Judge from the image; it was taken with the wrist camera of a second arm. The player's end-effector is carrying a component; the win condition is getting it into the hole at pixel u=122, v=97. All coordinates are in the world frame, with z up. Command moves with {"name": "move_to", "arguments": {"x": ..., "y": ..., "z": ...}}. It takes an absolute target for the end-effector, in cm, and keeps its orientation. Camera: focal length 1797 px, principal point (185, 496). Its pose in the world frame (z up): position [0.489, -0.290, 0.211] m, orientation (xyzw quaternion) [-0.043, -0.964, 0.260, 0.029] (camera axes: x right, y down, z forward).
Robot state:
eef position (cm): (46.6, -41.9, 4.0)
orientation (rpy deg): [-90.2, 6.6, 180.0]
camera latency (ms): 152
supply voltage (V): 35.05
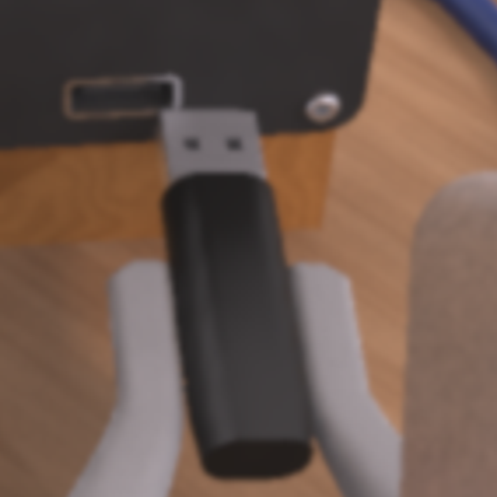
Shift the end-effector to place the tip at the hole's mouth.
{"name": "move_to", "arguments": {"x": 47.6, "y": -41.9, "z": 4.5}}
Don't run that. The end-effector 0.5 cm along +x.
{"name": "move_to", "arguments": {"x": 47.1, "y": -41.9, "z": 4.0}}
